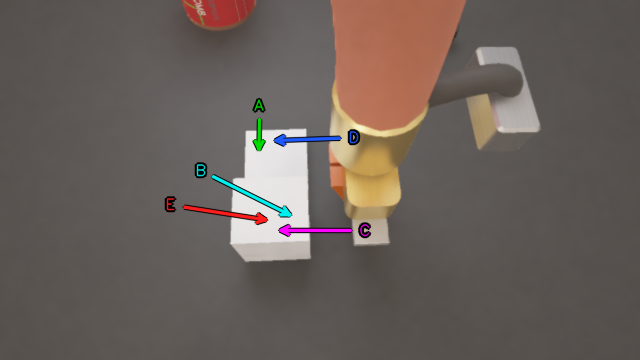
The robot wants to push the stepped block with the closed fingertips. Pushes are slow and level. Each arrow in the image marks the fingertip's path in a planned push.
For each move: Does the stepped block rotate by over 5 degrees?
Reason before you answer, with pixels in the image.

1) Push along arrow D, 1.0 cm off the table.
Center of mass: (275, 205)
Path: (339, 138) to (276, 140)
Looking along the push, its line passes 6.5 cm right of the center of mass.
Pushing on the right turns it counterclockwise.
Answer: Yes.
